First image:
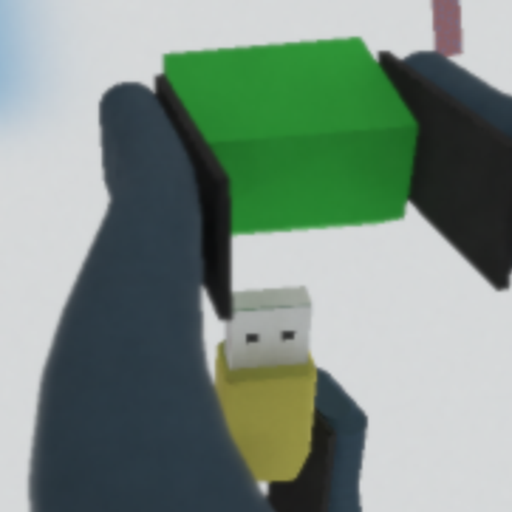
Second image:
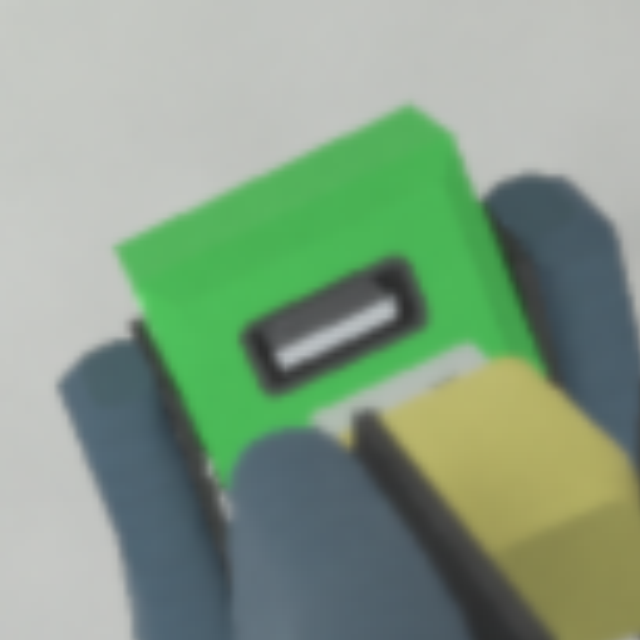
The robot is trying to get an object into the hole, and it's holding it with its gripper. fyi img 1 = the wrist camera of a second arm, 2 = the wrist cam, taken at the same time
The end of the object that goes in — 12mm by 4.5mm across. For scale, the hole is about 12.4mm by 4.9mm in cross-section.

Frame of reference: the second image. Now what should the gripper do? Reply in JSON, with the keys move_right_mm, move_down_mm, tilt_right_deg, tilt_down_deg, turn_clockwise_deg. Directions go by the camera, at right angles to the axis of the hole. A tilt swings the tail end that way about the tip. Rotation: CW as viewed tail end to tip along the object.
{"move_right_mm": -0.1, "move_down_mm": -0.1, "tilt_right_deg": 0, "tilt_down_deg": 0, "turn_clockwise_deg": 0}
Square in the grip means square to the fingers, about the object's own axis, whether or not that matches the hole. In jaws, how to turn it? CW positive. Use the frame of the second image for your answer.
+20°
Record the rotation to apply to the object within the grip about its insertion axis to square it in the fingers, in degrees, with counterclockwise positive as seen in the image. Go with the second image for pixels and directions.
-20°
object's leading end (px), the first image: (268, 297)
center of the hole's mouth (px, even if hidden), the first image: (275, 180)
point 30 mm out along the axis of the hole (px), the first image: (266, 341)
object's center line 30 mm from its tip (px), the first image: (261, 437)
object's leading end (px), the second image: (400, 406)
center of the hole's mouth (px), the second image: (334, 326)
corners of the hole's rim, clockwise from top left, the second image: (249, 333), (398, 263), (420, 319), (272, 388)
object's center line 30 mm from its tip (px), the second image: (527, 557)
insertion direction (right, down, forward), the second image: [-0.03, -0.40, 0.92]
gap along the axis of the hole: 21.0 mm
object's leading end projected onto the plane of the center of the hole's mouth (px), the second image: (336, 328)
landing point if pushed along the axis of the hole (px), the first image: (275, 181)
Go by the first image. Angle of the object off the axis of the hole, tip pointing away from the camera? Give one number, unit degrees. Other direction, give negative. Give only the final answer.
0
